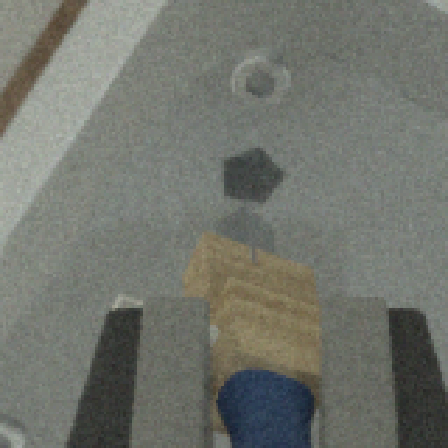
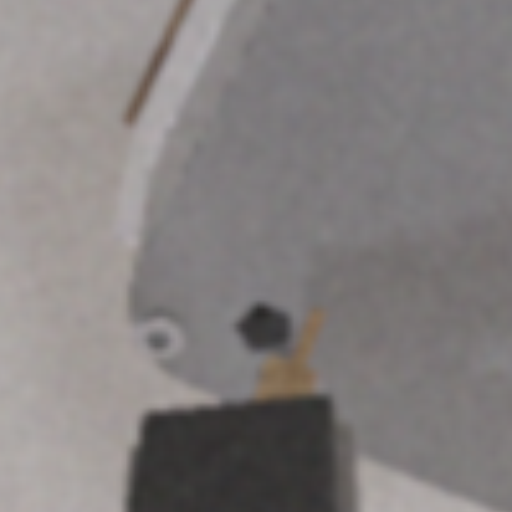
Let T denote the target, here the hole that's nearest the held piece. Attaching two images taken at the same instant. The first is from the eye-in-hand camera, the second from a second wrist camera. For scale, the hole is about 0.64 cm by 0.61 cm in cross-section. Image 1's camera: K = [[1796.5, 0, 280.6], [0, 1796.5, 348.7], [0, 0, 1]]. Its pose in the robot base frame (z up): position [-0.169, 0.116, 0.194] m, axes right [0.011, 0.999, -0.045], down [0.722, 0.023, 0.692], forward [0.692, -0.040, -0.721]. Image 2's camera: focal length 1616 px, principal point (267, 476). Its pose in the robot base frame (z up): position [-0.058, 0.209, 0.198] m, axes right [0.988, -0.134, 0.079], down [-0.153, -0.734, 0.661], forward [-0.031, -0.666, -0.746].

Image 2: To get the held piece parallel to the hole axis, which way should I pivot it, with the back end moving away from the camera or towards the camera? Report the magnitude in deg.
away, 3 deg
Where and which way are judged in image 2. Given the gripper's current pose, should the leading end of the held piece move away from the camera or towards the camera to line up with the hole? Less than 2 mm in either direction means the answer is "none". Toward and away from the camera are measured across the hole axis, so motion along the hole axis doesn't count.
none
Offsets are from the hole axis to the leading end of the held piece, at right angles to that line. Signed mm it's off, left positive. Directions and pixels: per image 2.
-2.4 mm
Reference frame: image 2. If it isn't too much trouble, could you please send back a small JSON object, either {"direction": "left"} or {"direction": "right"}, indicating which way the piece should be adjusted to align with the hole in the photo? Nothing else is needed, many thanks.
{"direction": "left"}
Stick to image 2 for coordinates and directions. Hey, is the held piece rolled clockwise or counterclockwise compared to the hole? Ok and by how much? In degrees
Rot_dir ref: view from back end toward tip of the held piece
counterclockwise, 8 deg
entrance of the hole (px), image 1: (251, 178)
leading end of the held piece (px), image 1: (242, 231)
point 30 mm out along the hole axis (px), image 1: (254, 373)
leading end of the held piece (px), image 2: (285, 365)
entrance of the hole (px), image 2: (264, 329)
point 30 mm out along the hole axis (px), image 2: (253, 508)
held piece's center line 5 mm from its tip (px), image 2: (279, 391)
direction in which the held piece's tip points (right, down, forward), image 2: [0.12, -0.58, 0.81]
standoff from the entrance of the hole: 5.7 mm
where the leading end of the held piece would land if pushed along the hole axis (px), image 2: (286, 335)
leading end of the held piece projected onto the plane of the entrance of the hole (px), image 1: (241, 198)
